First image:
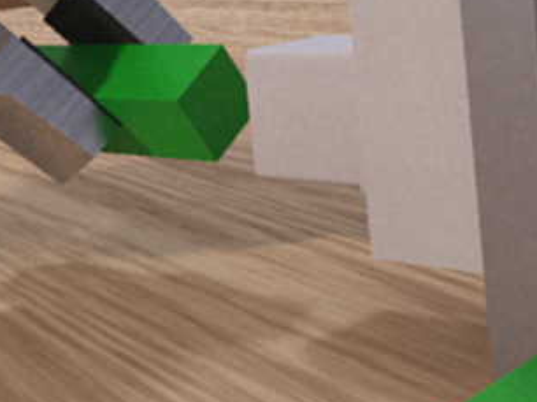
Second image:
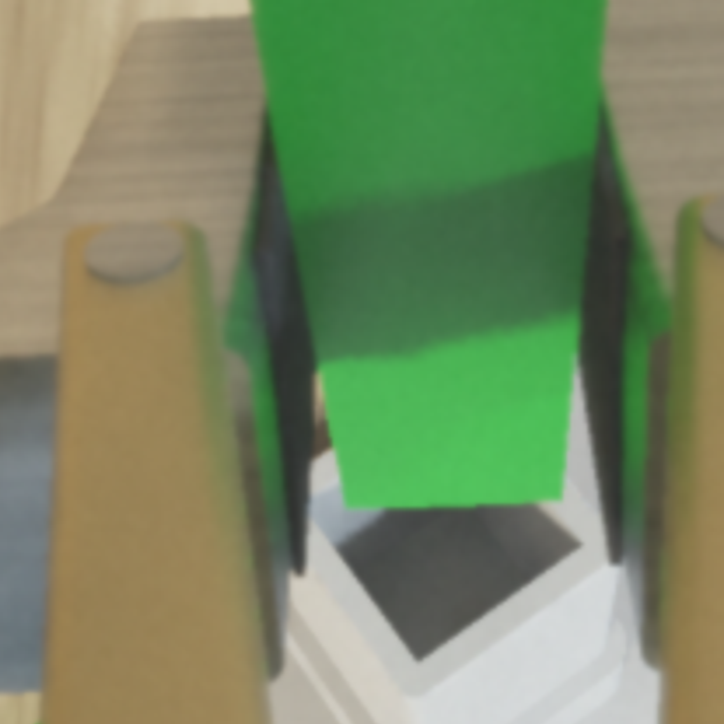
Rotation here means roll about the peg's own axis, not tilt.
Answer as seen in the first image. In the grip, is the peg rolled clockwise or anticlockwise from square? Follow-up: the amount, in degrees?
0°
